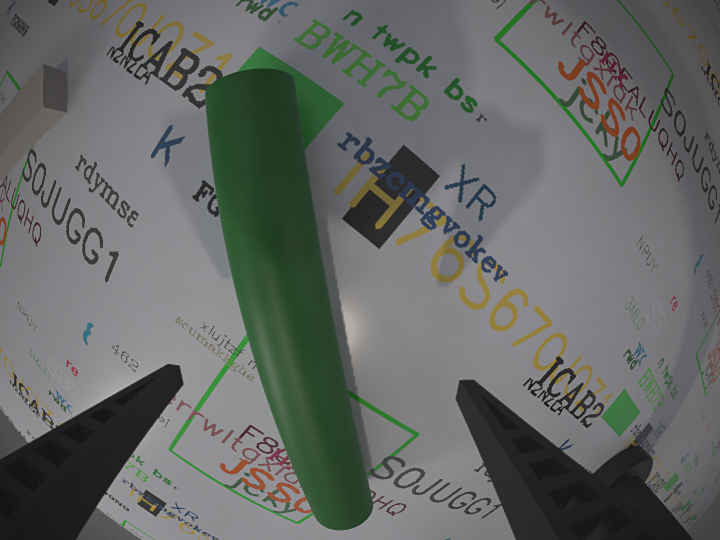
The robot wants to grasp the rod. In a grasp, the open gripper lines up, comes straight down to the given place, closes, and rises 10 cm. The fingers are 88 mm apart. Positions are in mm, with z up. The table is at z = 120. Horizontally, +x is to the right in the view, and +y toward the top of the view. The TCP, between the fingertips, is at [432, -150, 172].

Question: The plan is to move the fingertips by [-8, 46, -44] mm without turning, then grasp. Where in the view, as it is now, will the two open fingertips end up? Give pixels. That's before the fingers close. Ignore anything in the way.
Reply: [201, 223] and [414, 228]

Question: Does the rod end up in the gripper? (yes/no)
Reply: yes

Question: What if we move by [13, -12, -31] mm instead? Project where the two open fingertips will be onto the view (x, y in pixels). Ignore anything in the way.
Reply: [249, 366] and [461, 371]

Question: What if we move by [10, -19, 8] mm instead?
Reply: [211, 440] and [484, 447]

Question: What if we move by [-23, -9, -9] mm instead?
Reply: [149, 377] and [380, 401]

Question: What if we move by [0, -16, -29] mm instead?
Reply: [220, 373] and [432, 383]

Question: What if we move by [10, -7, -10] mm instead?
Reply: [221, 380] and [471, 388]

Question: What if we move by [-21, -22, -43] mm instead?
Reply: [195, 367] and [378, 381]
